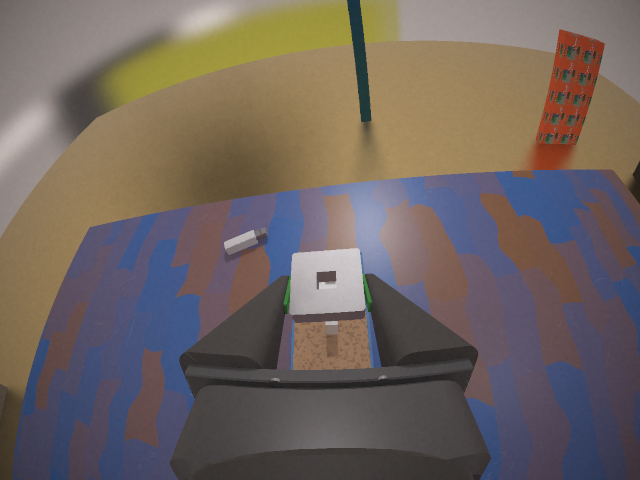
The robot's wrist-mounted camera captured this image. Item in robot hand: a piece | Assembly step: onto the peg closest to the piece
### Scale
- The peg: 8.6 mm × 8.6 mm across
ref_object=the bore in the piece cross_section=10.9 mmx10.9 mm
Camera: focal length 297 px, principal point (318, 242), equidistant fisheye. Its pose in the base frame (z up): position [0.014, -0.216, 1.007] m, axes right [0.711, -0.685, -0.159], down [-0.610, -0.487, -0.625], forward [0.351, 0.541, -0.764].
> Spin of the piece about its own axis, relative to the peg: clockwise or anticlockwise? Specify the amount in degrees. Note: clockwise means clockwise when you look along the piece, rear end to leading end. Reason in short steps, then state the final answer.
Across its leading end, its midline runs from (294, 292) to (362, 287)
Matched to the peg, that would run from (294, 292) to (362, 287)
So it's rolled about 0°
Answer: 0°
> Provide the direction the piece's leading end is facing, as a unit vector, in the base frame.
[-0.01, 0.05, -1.00]
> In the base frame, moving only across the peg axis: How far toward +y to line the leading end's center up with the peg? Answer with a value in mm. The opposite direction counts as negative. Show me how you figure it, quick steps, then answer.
Move to the right ≈ 0.8 mm, along [0.74, -0.66, -0.10]
Move further from the camera ≈ 1.3 mm, along [0.67, 0.74, 0.00]
y: 0.8 × -0.66 + 1.3 × 0.74 = 0.4 mm
Answer: 0.4
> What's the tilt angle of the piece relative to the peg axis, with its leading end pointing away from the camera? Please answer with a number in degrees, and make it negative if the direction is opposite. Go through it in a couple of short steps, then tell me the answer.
If it were straight, the piece would be seen about 30° from end-on
It's seen about 29° from end-on
Its rear end leans 30 - 29 = 1° nearer to the camera, so its leading end points further from the camera
Answer: 1
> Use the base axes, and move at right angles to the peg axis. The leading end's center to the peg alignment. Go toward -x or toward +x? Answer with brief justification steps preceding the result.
Move to the right ≈ 0.8 mm, along [0.74, -0.66, -0.10]
Move further from the camera ≈ 1.3 mm, along [0.67, 0.74, 0.00]
x: 0.8 × 0.74 + 1.3 × 0.67 = 1.5 mm
Answer: +x
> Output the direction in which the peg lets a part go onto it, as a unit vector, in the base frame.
[-0.07, 0.07, -1.00]
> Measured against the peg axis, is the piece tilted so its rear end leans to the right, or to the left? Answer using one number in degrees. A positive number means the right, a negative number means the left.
-4
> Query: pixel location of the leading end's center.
(328, 289)
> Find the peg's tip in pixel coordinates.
(331, 319)
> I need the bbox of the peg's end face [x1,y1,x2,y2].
[325, 313, 337, 325]
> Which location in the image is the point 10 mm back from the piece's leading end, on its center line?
(326, 281)
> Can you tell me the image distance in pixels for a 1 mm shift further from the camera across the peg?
1.3
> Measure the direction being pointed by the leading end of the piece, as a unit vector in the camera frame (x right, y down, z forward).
[0.12, 0.61, 0.79]
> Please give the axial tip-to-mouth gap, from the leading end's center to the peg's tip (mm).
44.1
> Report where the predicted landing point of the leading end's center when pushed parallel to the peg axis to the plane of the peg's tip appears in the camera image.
(330, 321)
